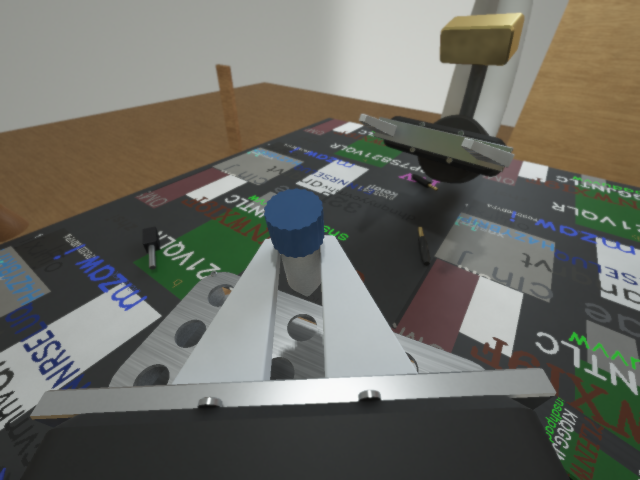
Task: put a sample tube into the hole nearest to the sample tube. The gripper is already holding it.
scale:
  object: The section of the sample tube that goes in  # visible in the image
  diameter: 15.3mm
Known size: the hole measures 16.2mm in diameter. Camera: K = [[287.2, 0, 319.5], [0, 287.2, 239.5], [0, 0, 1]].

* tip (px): (307, 292)
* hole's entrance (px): (302, 327)
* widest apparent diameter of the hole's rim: 30 px
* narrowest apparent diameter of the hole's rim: 27 px
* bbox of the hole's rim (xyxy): [287, 313, 317, 341]
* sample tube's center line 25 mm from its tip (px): (302, 262)
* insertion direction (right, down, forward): [0.02, 0.72, 0.69]
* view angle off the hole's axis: 30°
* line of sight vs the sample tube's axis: 29°
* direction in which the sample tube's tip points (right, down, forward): [0.05, 0.63, 0.77]
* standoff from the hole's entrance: 28.9 mm
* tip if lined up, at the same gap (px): (298, 295)
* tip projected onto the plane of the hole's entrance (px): (310, 324)
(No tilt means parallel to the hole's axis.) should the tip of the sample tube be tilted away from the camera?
no
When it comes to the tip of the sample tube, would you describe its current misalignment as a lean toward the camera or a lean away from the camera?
Away
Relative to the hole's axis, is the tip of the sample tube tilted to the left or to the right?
right
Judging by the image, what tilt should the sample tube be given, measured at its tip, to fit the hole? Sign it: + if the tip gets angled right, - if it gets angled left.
-3°
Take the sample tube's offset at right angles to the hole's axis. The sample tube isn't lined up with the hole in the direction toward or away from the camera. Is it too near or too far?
Too far
